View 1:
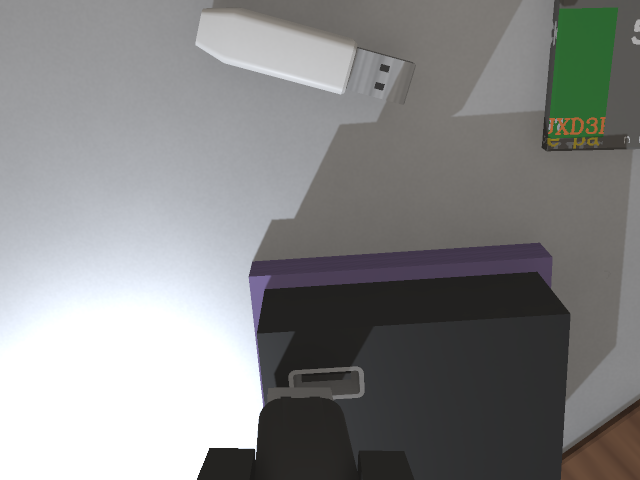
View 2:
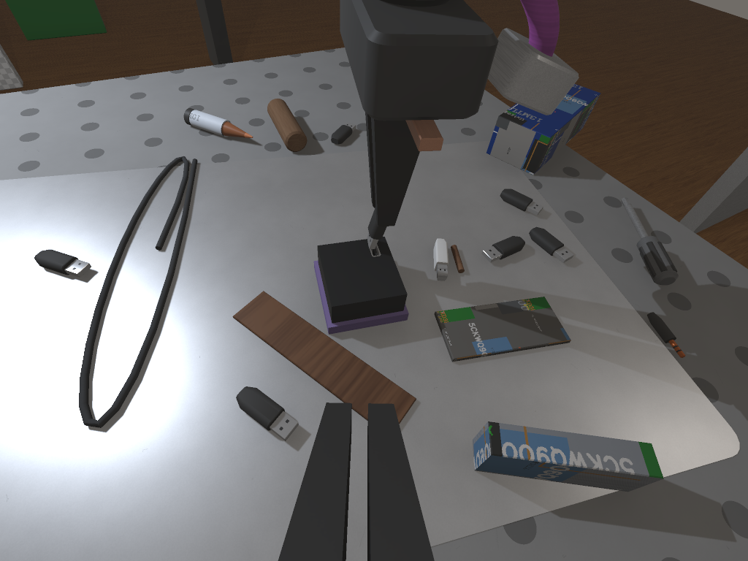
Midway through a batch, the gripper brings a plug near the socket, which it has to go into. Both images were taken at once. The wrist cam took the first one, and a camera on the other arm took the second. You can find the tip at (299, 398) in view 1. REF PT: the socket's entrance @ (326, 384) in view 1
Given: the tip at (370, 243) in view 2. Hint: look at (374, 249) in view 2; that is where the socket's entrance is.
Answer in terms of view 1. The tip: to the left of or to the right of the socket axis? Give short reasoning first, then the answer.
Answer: Tip at (299, 398), socket at (326, 384)
Gap along the axis ≈ 1.8 mm
Pushed straight in, it lands at (299, 393)
Its miss has a component of 27.0 px to the left
Scale that way ≈ 5.18 px/mm
Offset = 27.0 / 5.18 = 5.2 mm
Final answer: left
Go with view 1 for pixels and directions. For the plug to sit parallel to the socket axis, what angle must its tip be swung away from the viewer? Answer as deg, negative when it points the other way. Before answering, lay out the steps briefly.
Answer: If it were straight, the plug would be seen about 33° from end-on
It's seen about 22° from end-on
Its back end leans 33 - 22 = 11° toward the viewer, so its tip points away from the viewer
Final answer: -11
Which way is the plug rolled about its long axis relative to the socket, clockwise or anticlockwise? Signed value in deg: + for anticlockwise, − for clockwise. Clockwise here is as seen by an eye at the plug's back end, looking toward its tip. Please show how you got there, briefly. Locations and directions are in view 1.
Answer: Across its tip, its midline runs from (267, 398) to (330, 398)
Matched to the socket, that would run from (268, 401) to (330, 395)
So it's rolled about 5° clockwise
Final answer: -5
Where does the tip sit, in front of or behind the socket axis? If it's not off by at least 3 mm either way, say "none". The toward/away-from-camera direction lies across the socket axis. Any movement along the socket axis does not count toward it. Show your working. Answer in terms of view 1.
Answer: View 1: tip at (299, 398), socket at (326, 384)
View 2: tip at (370, 243), socket at (374, 249)
Let g be the gap along the axis, d the offset away from view 1's camera, and s the offset to the right in view 1
s ≈ -5.2 mm
In view 1 it looks 2.5 mm out along the axis: 0.53 g + 0.85 d + 0.03 s = 2.5
In view 2 it looks 4.5 mm out along the axis: 0.7 g - 0.18 d - 0.69 s = 4.5
Solving: g = 1.8 mm, d = 2.0 mm
Final answer: none
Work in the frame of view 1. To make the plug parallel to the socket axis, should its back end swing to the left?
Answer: yes
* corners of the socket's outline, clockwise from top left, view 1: (292, 374), (358, 370), (360, 393), (294, 397)
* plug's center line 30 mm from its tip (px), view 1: (305, 476)
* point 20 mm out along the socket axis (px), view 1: (328, 449)
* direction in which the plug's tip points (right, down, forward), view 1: [-0.06, -0.14, 0.99]
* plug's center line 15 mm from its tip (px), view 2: (376, 229)
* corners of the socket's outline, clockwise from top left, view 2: (369, 244), (375, 243), (379, 255), (373, 256)
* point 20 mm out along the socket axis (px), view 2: (376, 230)
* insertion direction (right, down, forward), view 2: [-0.06, 0.64, 0.77]
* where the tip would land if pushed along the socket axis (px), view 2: (370, 245)
